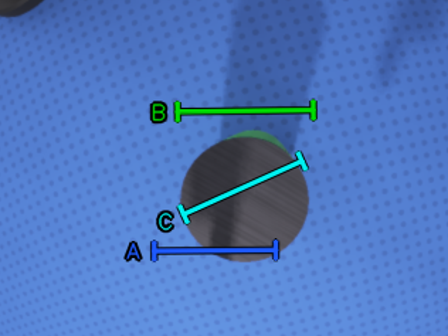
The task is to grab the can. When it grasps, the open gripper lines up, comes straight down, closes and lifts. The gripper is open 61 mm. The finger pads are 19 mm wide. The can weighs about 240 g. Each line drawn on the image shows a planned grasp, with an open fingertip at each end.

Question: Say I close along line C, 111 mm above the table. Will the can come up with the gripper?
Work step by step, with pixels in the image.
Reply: Open fingertips: (183, 214) and (301, 161)
Way in: clear.
The fingers overlap it by 23 mm from their tips.
Width at the pads: 52 mm
Once gripped, the pads press on it head-on.
Weight: about 240 g
Center of mass: (249, 177), 3 mm horizontally from the middle of where it's gripped
The pads can hold that.
Answer: Yes.
